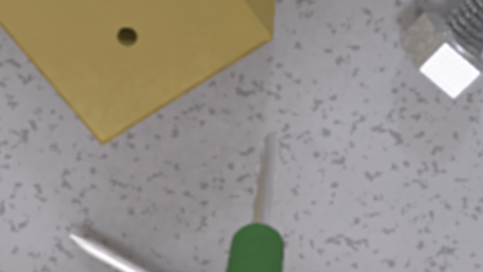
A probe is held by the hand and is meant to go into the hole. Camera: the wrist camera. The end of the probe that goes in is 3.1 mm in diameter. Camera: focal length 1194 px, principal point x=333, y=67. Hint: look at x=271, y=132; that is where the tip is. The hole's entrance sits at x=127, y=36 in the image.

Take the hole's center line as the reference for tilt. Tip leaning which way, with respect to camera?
Away from the camera.

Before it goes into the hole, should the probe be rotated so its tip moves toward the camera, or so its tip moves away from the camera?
It should be rotated so its tip moves toward the camera.

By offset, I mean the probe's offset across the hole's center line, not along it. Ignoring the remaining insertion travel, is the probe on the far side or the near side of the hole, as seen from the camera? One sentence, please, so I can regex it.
It is on the far side.

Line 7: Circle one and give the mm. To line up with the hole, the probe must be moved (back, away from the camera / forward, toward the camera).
Forward, toward the camera, 11.7 mm
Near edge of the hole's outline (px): x=128, y=27
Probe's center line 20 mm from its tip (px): x=265, y=185
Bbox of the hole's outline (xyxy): [116, 27, 137, 46]
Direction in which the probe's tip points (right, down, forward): [0.00, -0.37, 0.93]
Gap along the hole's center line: 3.6 mm
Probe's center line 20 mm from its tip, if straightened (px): x=269, y=190
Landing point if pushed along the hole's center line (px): x=272, y=123
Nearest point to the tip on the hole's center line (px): x=124, y=45
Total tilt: 3°
